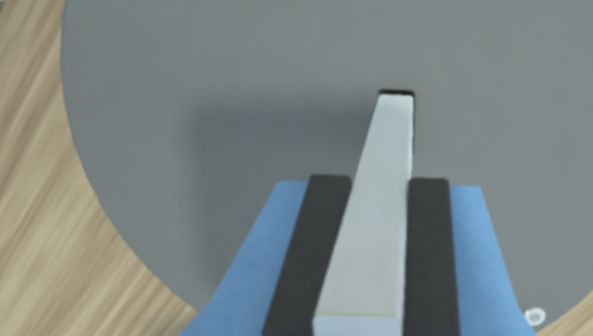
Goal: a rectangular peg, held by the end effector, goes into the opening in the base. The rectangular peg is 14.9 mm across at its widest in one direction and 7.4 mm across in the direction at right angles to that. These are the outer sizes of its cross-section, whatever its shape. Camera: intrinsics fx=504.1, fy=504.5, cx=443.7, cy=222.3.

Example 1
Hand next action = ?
It's lined up and straight, so push it straight in.
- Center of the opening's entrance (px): (395, 124)
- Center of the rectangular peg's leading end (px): (395, 128)
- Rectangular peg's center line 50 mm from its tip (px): (379, 242)
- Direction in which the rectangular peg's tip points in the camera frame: [-0.04, -0.47, 0.88]
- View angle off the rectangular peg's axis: 18 degrees
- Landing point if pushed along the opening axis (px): (396, 123)
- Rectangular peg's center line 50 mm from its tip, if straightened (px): (381, 242)
